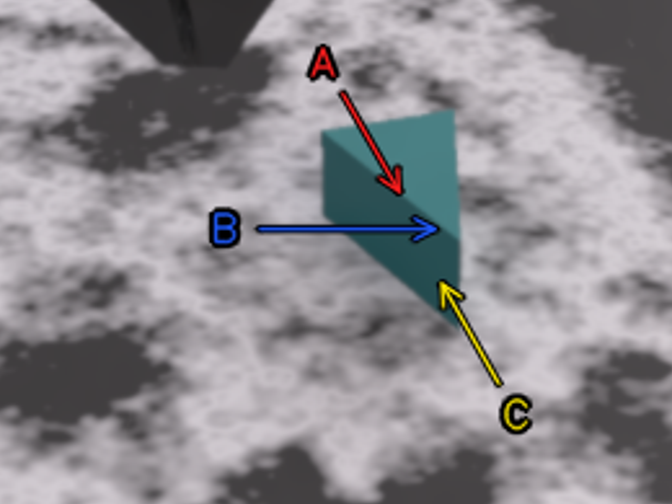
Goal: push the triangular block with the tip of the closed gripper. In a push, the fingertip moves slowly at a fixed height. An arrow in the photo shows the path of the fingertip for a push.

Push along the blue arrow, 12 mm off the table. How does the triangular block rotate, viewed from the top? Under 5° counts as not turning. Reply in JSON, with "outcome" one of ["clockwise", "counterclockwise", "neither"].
{"outcome": "counterclockwise"}
